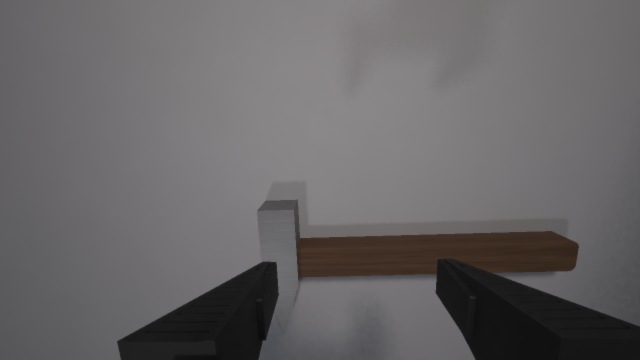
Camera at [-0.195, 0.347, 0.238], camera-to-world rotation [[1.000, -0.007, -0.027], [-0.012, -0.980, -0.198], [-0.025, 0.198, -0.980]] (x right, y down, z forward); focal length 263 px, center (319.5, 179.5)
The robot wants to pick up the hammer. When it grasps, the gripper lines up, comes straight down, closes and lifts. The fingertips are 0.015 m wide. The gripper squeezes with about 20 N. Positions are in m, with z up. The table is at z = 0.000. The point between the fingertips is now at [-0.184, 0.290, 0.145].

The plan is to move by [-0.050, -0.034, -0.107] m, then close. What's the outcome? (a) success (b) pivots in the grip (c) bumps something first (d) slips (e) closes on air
e

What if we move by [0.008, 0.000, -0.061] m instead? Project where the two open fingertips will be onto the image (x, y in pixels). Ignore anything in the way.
[308, 222] and [407, 220]

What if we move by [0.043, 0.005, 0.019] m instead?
[404, 299] and [606, 296]

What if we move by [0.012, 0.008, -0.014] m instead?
[311, 242] and [453, 239]

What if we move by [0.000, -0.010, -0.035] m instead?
[290, 257] and [407, 255]

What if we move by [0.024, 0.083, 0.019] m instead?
[344, 24] and [590, 13]

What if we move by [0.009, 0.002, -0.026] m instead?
[305, 244] and [432, 241]

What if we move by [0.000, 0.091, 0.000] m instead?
[265, 22] and [457, 14]

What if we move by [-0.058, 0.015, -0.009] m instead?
[143, 233] and [288, 230]
